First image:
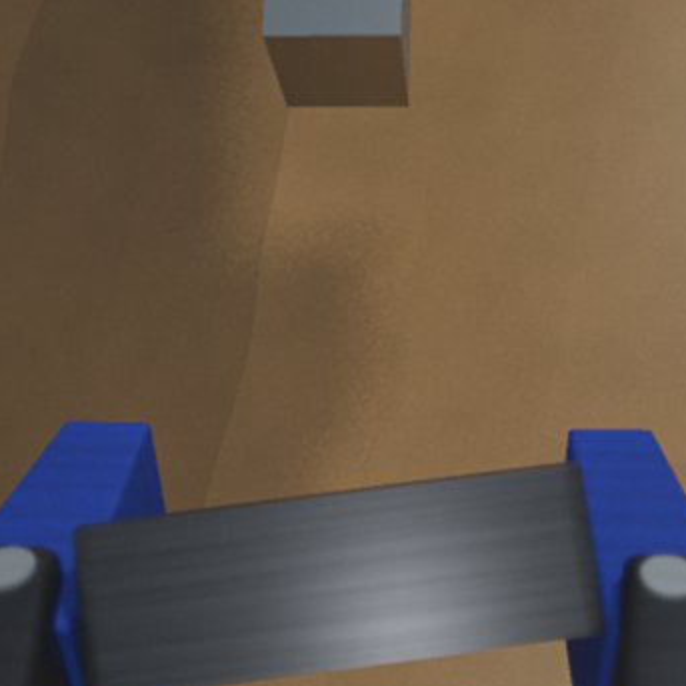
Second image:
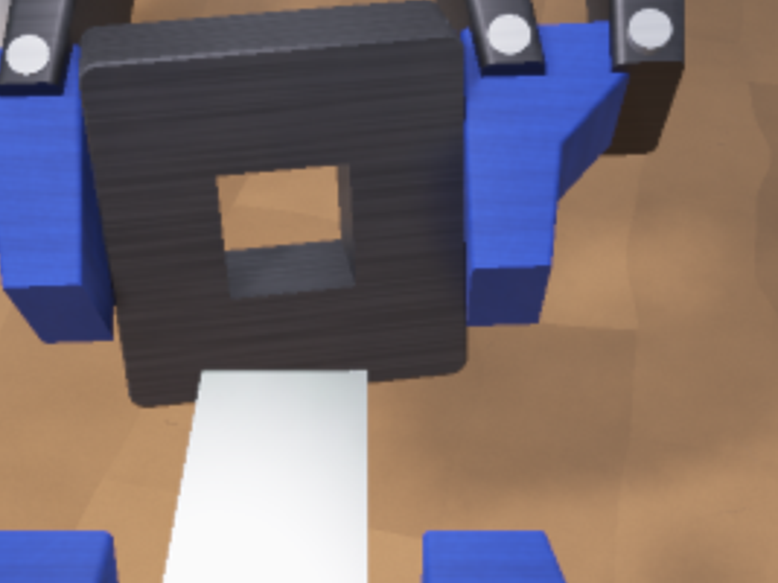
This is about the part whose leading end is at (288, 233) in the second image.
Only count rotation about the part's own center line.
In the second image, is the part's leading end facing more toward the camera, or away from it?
Toward
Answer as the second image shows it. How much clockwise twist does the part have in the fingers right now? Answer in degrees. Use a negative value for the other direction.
0
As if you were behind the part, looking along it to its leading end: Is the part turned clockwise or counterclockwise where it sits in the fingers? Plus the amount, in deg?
0°
